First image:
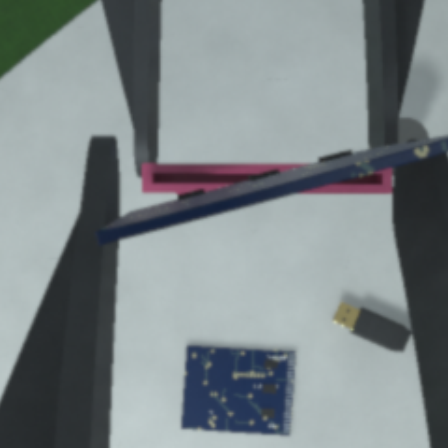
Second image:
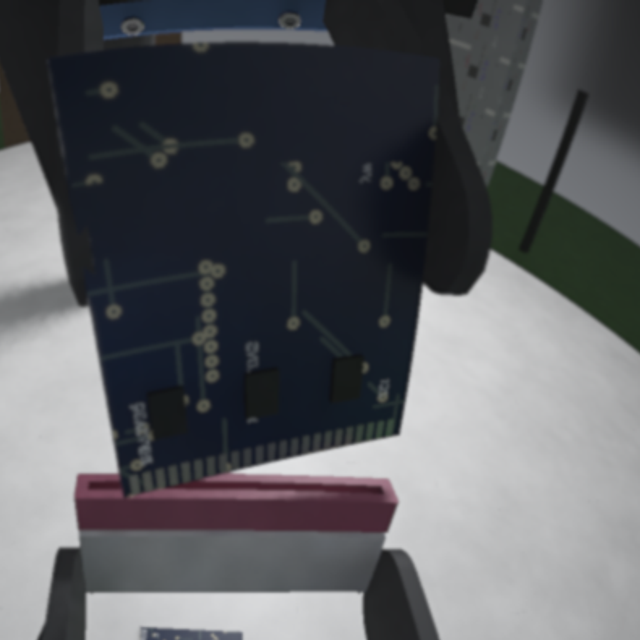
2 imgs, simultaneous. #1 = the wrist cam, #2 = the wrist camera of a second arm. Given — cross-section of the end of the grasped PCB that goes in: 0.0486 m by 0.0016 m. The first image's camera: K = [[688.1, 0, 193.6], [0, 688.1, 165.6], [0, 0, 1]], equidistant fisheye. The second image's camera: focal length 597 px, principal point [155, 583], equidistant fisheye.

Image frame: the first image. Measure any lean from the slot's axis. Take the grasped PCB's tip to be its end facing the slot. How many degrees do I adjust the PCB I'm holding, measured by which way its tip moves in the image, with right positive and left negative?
6°
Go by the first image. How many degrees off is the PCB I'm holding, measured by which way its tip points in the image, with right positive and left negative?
-6°
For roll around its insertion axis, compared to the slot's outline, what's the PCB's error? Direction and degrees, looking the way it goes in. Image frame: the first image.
Counterclockwise 15°
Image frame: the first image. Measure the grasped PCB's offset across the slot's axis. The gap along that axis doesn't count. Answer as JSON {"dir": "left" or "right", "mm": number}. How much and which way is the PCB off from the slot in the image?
{"dir": "left", "mm": 5}
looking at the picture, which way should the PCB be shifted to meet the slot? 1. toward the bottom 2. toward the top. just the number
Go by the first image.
2
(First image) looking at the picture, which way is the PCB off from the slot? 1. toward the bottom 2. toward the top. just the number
1
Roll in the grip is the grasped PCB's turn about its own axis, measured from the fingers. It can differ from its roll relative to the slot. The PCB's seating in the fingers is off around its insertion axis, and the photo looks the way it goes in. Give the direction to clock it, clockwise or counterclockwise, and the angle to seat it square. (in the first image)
clockwise, 15°
